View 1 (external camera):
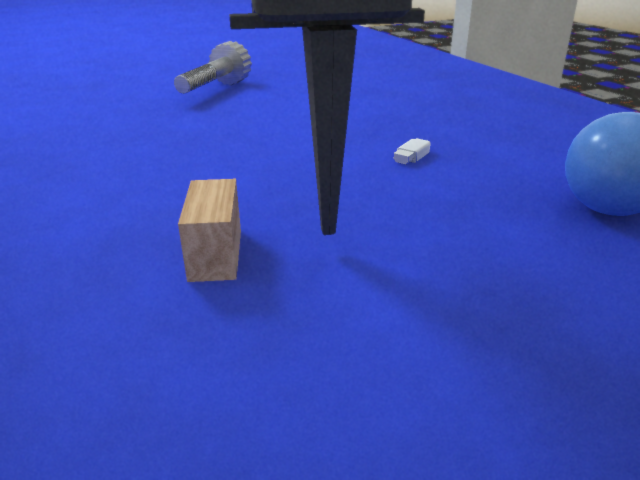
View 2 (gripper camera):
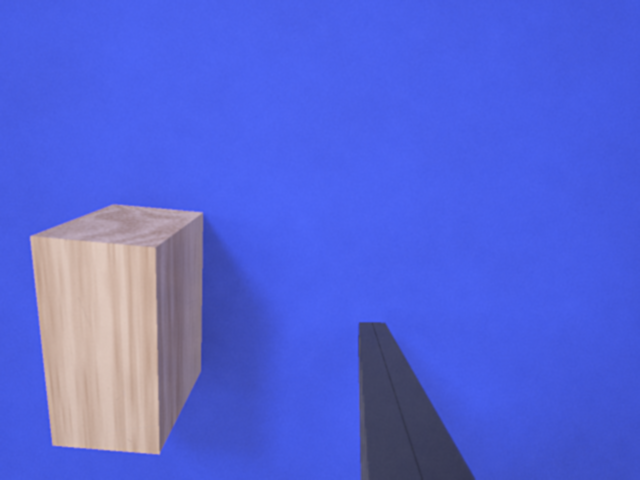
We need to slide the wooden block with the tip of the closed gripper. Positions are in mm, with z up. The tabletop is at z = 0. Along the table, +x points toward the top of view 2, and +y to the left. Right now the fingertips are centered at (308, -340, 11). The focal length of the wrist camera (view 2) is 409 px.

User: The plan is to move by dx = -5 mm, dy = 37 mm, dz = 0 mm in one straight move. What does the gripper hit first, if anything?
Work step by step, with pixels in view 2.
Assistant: Path of the gripper's tip: (370, 329) to (249, 342)
Height above the table: 11 mm to 11 mm
Nothing is in the way.
Answer: Nothing

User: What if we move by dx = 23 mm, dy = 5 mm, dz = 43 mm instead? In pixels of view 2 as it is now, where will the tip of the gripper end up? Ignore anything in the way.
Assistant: (375, 327)
